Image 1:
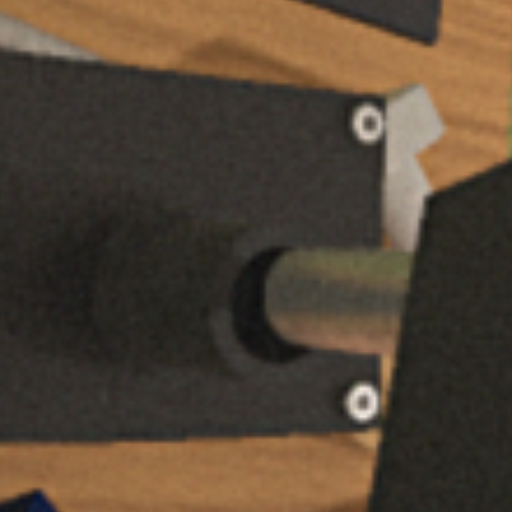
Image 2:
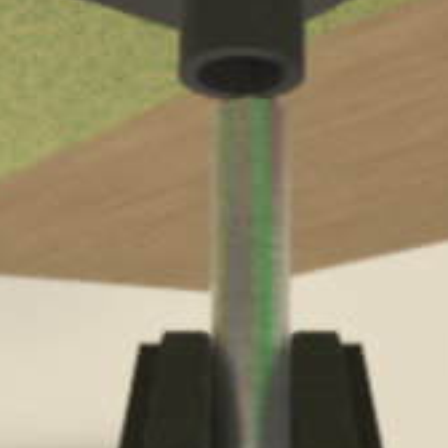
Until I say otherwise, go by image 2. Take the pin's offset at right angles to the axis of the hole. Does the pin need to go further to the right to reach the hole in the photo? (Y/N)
N
